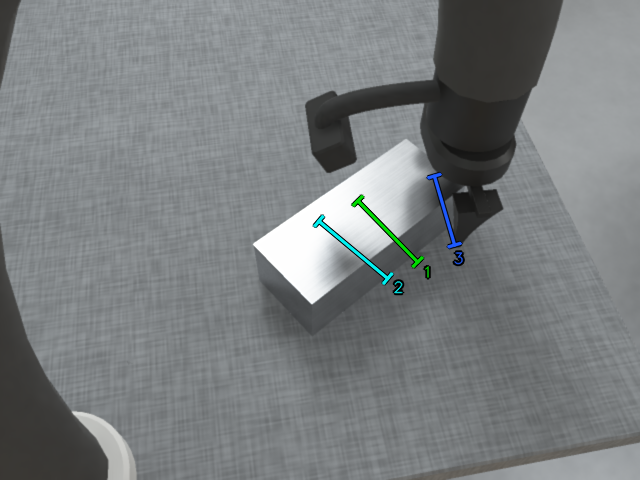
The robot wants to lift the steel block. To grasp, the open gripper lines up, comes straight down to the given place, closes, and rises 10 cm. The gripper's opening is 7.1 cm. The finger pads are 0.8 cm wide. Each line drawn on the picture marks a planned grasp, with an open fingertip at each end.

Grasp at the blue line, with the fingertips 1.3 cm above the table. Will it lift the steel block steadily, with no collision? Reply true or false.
false
